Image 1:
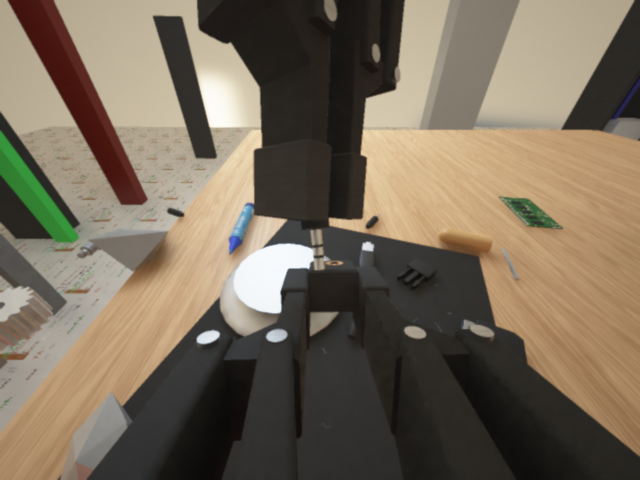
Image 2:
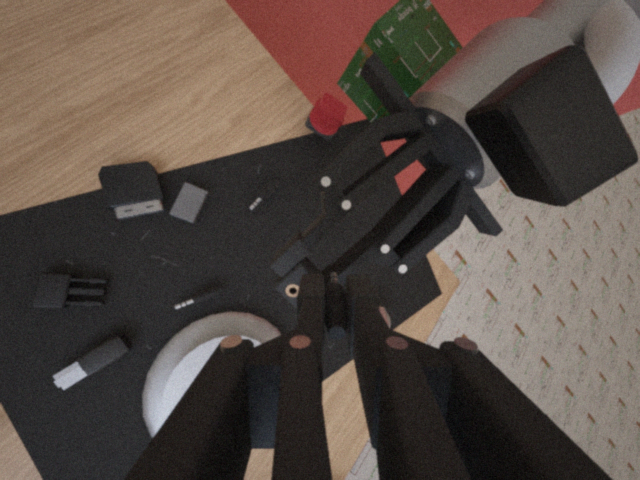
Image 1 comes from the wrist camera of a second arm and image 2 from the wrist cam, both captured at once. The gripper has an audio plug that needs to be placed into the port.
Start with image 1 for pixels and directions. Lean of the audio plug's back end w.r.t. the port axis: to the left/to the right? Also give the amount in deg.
5.2° left
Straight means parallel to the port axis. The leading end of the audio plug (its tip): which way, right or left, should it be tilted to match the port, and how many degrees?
Left, 5.2°
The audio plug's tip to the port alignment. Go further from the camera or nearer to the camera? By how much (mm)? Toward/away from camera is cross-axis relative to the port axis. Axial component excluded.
23 mm further
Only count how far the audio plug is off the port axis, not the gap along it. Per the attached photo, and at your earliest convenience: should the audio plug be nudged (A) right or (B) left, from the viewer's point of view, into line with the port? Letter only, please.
A
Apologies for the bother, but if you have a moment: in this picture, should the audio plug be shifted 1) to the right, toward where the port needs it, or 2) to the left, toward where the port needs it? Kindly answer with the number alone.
1
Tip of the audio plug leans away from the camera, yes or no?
No
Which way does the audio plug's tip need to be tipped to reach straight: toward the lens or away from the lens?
Away from the lens, by 5.2°.
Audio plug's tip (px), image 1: (319, 270)
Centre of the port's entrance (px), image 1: (334, 263)
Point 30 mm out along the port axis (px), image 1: (333, 190)
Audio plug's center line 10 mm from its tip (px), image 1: (316, 240)
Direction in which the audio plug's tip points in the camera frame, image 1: [0.10, 0.99, 0.01]
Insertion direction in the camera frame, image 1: [0.01, 0.99, 0.10]
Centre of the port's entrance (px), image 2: (292, 290)
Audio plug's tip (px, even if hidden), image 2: (333, 274)
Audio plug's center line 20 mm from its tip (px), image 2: (335, 300)
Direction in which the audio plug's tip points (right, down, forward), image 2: [0.02, -0.41, 0.91]
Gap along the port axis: 2 mm
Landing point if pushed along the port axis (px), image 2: (333, 272)
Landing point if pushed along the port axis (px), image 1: (320, 276)
